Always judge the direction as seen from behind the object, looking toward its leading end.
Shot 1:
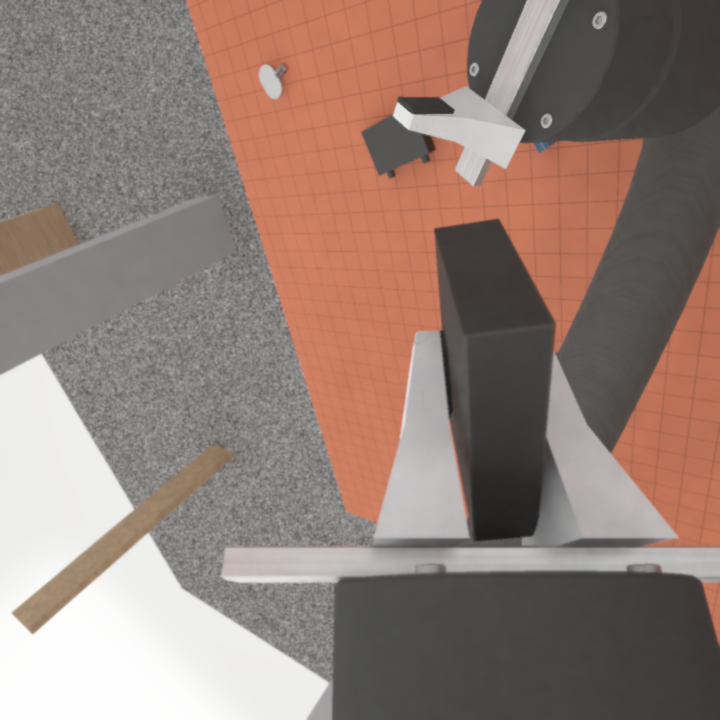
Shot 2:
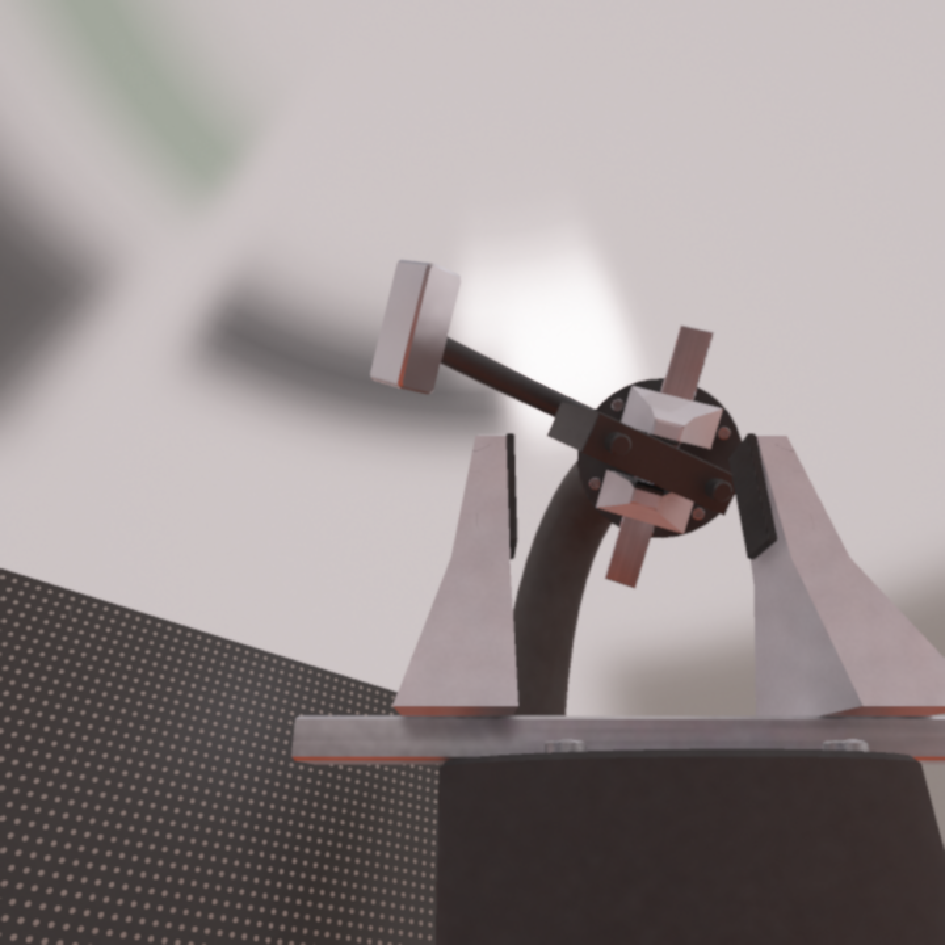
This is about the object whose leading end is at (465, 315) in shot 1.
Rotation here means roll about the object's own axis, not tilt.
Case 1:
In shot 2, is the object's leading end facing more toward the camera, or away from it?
toward

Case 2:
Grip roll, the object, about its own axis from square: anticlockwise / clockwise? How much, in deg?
anticlockwise, 9.3 degrees
